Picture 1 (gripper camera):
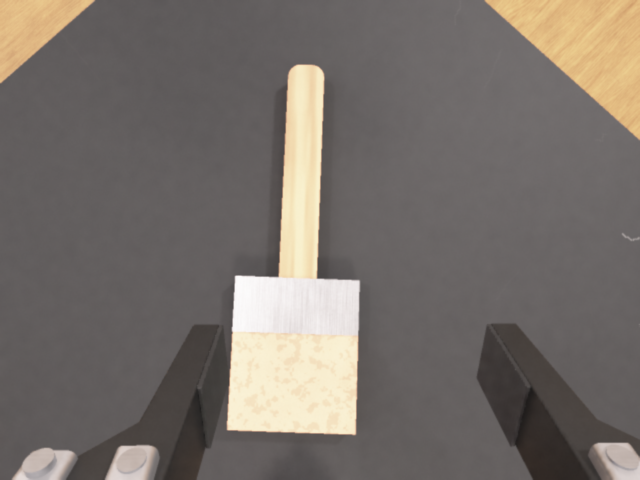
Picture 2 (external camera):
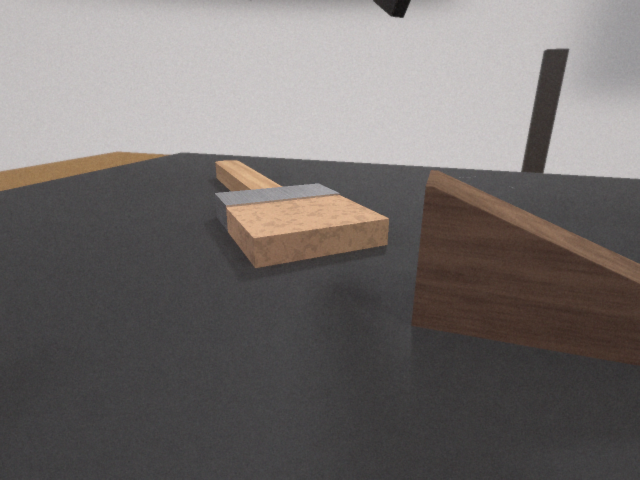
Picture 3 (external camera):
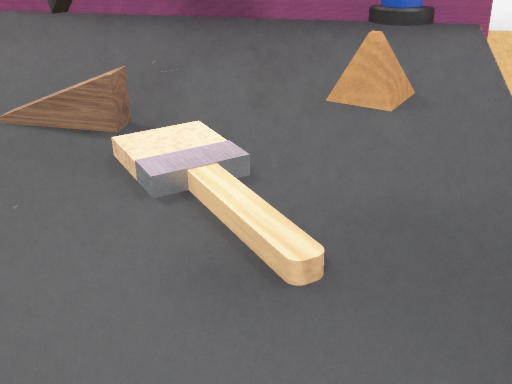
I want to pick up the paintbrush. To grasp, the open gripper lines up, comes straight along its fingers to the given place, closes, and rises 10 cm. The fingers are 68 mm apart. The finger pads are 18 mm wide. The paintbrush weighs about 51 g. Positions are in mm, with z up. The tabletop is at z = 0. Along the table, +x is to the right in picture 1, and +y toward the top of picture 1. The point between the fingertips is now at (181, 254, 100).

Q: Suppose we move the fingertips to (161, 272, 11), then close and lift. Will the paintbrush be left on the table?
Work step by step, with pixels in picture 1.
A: Open fingertips: (225, 284) and (366, 284)
Their height above the table: 11 mm
Way in: clear.
The fingers overlap it by 7 mm from their tips.
Width at the pads: 59 mm
Once gripped, the pads press on it head-on.
Weight: about 51 g
Center of mass: (297, 286)
The pads can hold that.
Answer: No.
